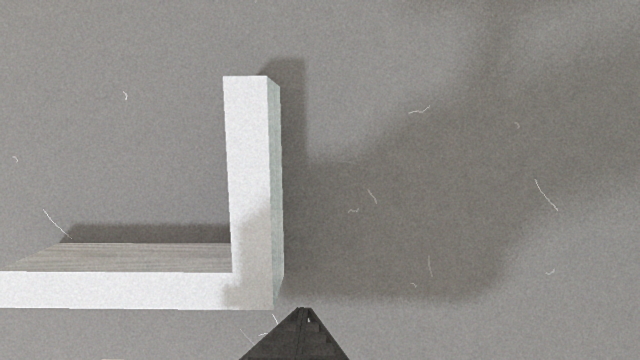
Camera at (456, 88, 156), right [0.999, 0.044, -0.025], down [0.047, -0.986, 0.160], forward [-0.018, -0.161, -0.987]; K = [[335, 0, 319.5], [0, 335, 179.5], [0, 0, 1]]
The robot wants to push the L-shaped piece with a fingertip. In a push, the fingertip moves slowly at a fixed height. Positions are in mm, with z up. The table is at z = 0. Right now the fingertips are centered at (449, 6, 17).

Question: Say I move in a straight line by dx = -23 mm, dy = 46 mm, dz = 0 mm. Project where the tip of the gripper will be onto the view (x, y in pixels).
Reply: (254, 208)

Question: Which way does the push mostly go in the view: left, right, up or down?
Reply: up

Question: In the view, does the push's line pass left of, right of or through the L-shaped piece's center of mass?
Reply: Right of it

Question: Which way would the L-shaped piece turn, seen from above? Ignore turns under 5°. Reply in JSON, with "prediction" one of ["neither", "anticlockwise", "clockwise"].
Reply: {"prediction": "anticlockwise"}

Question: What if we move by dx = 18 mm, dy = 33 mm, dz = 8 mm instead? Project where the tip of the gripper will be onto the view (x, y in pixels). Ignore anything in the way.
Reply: (349, 249)

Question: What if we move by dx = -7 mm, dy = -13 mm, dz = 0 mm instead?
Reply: (287, 336)

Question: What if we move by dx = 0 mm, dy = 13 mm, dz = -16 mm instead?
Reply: (307, 268)

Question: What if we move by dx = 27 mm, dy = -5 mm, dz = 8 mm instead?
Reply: (365, 335)
